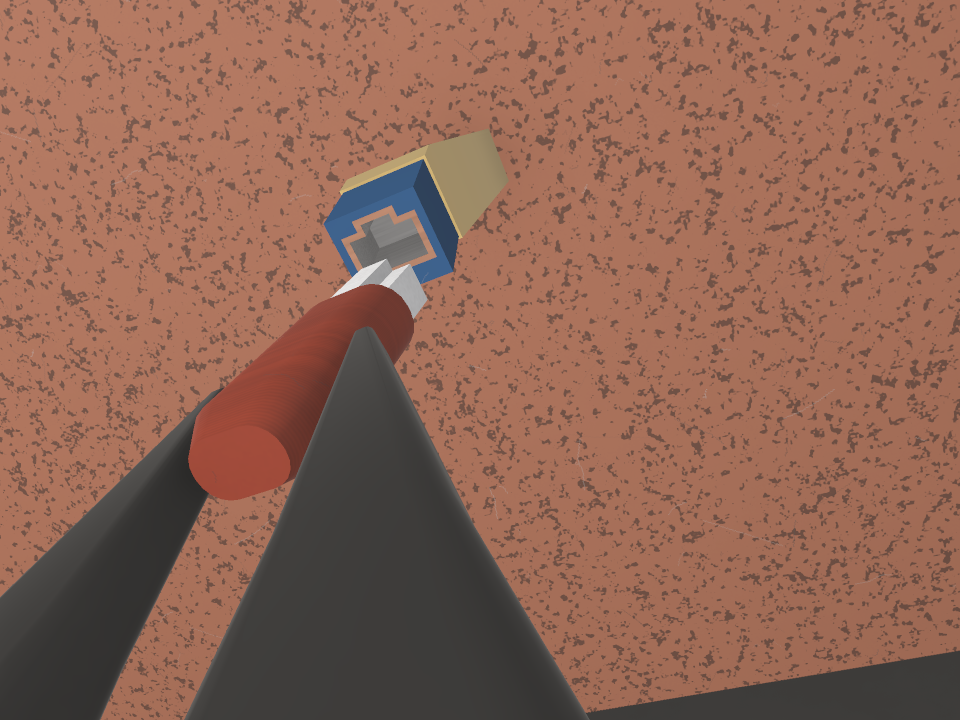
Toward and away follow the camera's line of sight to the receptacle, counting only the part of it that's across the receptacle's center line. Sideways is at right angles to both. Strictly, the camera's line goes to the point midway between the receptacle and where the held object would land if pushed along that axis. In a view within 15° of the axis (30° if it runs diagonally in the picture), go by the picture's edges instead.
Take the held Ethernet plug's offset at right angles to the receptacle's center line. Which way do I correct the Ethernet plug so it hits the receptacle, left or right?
left
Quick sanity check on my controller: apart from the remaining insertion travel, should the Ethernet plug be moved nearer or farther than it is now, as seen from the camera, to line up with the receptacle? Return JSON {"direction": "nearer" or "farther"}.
{"direction": "nearer"}
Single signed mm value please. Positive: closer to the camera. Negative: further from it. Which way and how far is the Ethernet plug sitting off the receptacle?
-2.5
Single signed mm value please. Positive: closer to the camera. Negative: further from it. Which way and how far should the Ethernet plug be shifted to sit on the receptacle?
2.5
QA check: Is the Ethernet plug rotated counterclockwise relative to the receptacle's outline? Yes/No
Yes
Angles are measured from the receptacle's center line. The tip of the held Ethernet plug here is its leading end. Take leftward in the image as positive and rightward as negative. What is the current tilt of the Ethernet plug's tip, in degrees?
-10°
